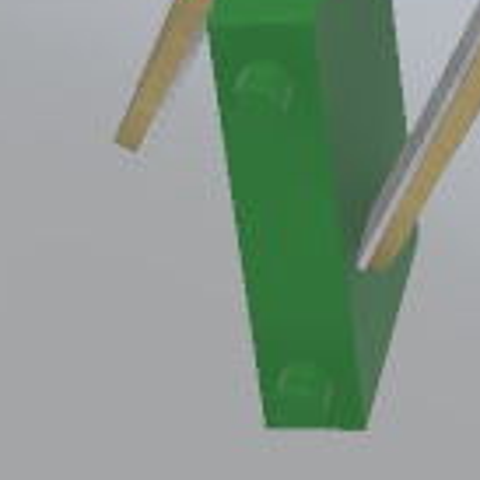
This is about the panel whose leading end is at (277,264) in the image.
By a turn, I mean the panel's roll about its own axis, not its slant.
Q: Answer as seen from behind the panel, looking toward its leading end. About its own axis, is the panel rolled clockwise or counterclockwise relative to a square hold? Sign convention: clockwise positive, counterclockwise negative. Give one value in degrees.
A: 31.6
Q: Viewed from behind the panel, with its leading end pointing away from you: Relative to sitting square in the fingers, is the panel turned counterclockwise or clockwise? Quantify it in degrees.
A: Clockwise, 31.6 degrees
